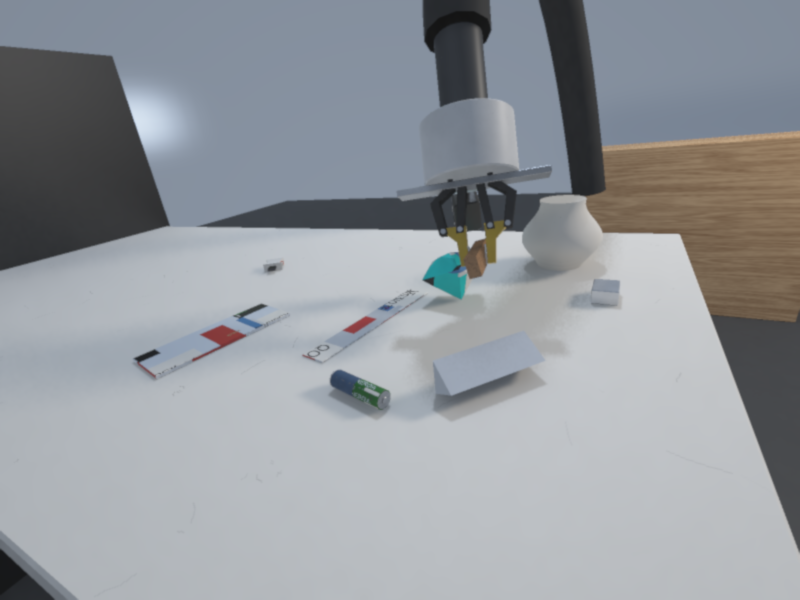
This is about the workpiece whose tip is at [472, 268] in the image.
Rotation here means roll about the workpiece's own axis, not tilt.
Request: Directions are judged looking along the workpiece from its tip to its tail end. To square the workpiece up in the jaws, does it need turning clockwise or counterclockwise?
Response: clockwise
